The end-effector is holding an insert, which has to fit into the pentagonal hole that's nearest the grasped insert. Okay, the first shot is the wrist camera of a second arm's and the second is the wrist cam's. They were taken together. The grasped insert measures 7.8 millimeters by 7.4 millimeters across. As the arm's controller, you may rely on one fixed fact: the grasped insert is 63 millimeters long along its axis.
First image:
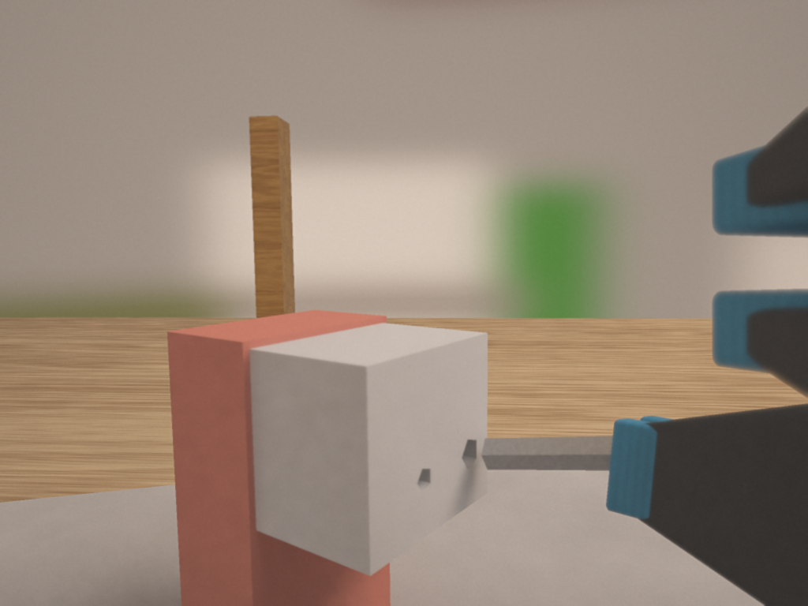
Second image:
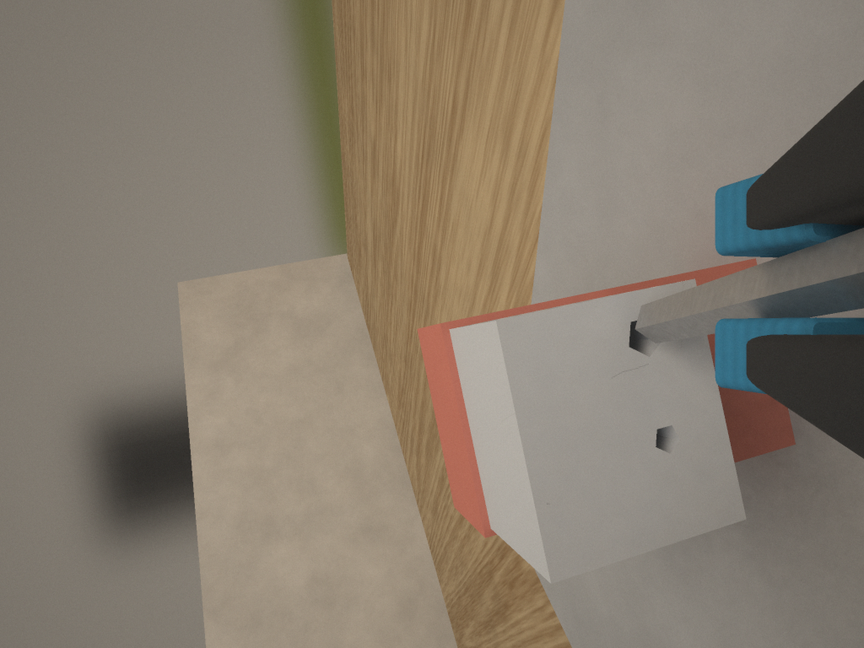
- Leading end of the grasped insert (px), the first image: (488, 453)
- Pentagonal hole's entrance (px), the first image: (470, 453)
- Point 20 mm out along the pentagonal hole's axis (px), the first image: (543, 469)
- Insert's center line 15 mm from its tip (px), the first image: (544, 453)
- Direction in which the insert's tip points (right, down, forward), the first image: [-0.84, 0.13, 0.52]
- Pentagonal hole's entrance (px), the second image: (645, 336)
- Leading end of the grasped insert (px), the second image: (654, 322)
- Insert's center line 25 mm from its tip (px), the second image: (724, 304)
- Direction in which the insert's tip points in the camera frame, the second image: [-0.03, 0.10, 0.99]
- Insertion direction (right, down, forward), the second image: [-0.22, 0.06, 0.97]
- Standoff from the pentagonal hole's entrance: 3.8 mm
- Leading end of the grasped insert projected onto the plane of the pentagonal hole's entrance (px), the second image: (642, 323)
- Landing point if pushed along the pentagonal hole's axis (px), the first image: (475, 450)
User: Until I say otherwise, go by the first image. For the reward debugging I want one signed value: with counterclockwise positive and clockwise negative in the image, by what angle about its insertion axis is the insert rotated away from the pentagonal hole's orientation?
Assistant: -11°
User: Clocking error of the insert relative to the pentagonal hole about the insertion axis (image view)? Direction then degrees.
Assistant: CW 11 deg
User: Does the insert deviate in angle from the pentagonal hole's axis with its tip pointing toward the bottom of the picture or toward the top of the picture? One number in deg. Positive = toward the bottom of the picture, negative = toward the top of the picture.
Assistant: 12
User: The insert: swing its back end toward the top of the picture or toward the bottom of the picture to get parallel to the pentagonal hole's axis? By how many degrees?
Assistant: 12° down
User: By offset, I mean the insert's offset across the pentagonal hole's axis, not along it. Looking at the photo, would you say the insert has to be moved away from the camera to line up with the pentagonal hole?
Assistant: No
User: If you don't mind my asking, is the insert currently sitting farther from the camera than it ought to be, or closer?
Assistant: farther
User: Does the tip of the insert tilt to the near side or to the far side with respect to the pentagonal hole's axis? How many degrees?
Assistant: 1° to the near side
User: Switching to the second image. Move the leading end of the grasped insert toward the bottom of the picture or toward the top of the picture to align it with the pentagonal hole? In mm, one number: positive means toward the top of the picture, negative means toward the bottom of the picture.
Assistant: -2.6
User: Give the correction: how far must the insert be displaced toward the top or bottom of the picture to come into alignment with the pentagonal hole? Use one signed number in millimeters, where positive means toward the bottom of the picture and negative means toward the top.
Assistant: +2.6 mm
